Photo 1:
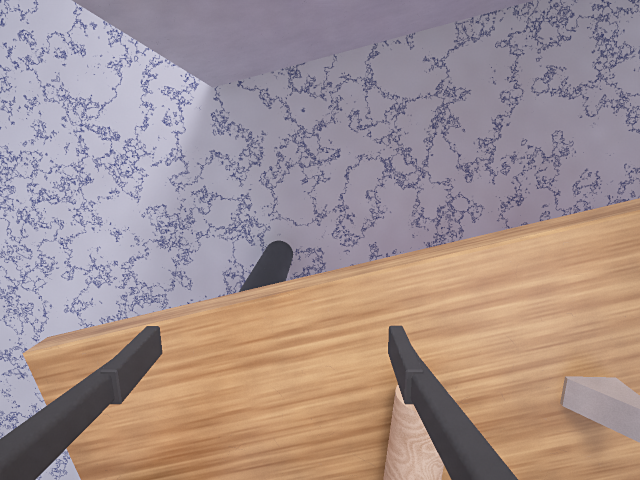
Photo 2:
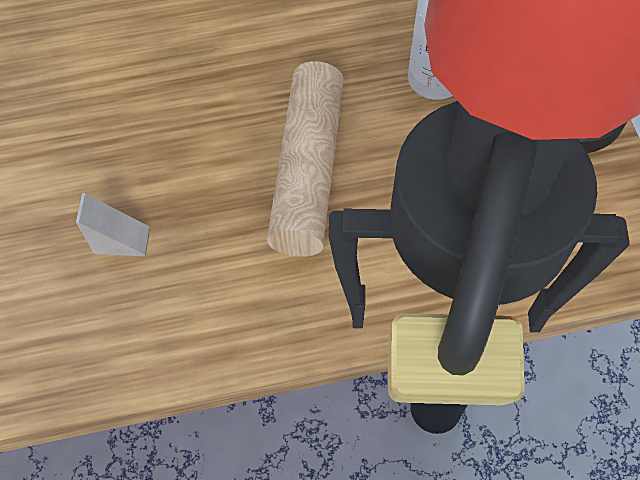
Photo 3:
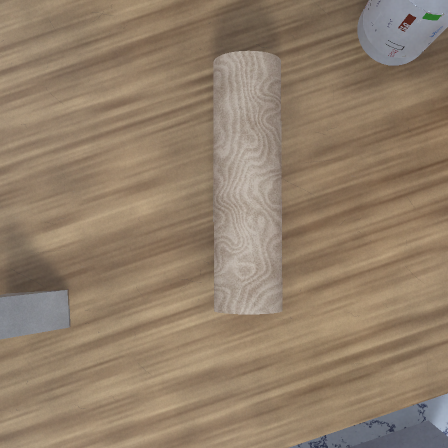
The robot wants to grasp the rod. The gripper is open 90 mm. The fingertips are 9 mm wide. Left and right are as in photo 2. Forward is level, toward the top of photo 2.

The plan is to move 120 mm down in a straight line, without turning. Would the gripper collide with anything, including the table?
Yes
